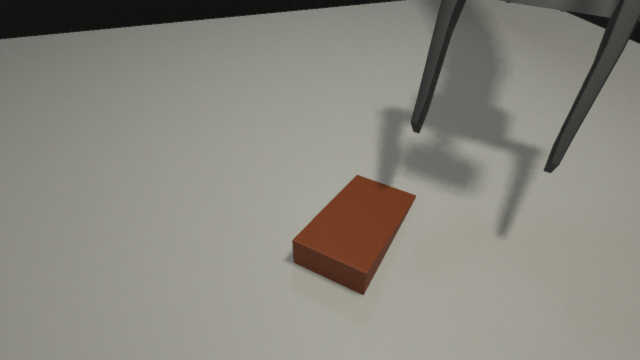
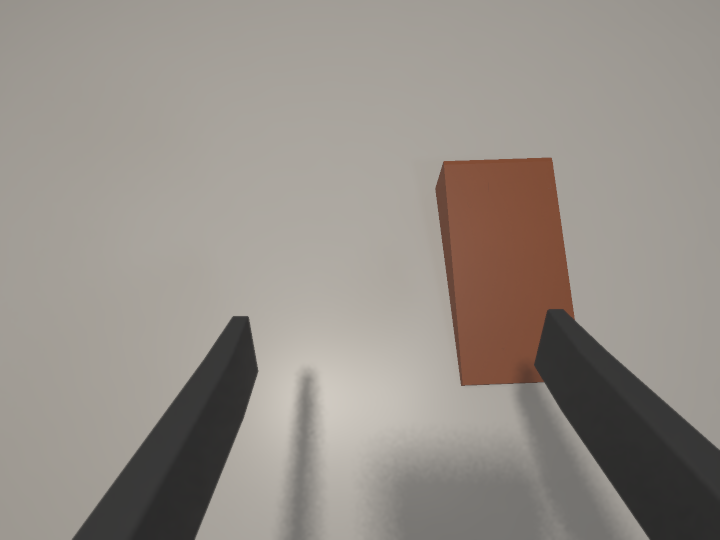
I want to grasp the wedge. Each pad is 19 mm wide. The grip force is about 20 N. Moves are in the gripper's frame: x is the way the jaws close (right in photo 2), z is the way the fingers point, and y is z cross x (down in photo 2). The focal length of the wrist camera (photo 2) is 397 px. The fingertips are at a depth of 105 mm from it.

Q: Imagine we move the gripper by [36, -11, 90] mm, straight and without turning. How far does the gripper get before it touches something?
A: About 80 mm
